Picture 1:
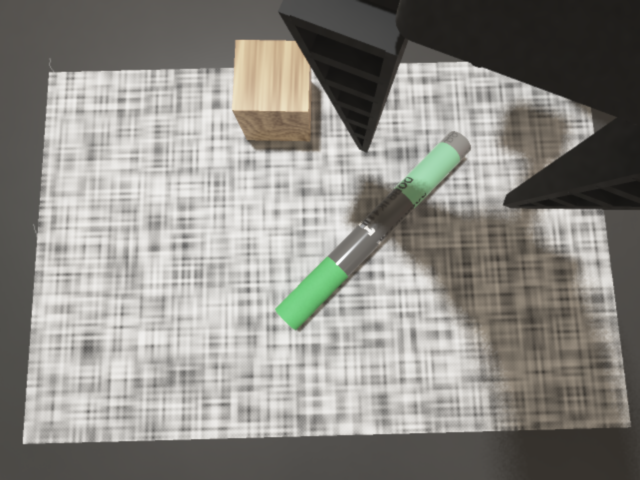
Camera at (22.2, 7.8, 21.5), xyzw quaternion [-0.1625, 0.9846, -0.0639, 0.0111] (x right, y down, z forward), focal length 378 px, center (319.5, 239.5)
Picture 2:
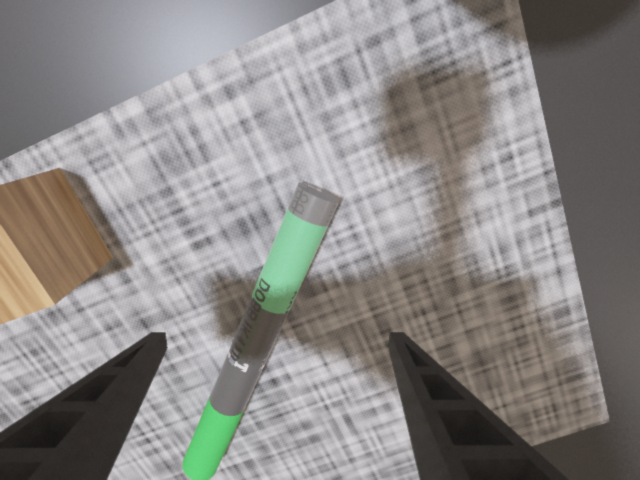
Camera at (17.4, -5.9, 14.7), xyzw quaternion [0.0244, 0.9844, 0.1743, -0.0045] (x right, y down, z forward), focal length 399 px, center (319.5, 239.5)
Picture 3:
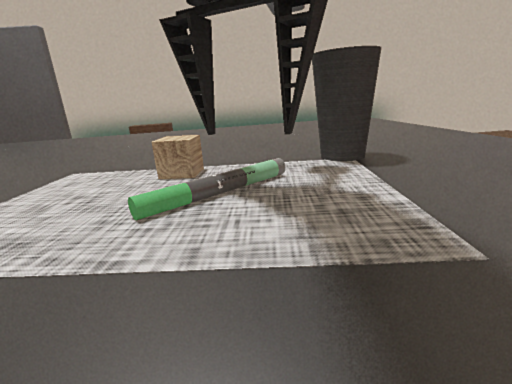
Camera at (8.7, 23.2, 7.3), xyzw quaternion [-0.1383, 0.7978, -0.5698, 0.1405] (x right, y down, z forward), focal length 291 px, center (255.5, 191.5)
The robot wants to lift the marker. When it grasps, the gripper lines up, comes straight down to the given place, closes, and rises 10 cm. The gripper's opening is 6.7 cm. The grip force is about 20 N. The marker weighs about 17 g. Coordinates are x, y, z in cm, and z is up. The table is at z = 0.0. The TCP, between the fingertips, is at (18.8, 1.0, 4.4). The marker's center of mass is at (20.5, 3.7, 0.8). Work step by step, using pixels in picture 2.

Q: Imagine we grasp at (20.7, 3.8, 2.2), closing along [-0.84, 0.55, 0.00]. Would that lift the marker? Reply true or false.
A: Open fingertips: (157, 334) and (316, 407)
Their height above the table: 2.2 cm
Way in: clear.
Between the pads: nothing. They close 0.6 cm short of it.
Answer: false
